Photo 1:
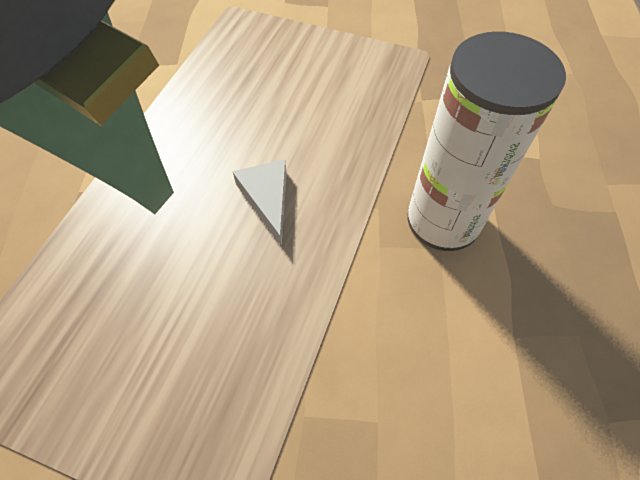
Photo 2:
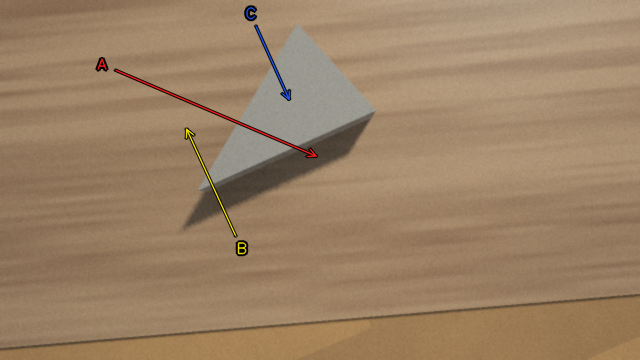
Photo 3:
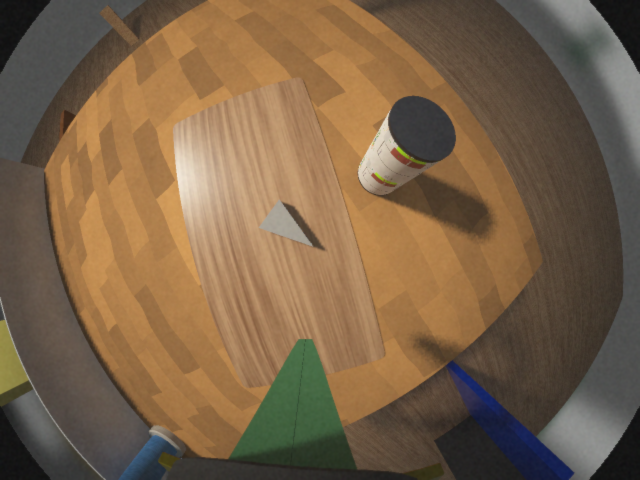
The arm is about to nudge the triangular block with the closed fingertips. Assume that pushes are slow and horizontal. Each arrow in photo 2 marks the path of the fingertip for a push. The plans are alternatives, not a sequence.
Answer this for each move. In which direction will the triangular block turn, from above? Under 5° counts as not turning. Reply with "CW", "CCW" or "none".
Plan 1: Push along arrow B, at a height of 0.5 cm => CW
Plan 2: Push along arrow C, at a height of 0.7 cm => CW
